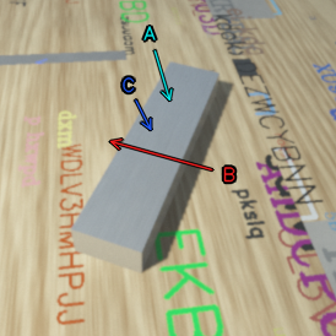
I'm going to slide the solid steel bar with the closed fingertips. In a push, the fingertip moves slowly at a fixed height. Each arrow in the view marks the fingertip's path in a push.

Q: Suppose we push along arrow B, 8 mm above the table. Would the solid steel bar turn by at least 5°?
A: Yes
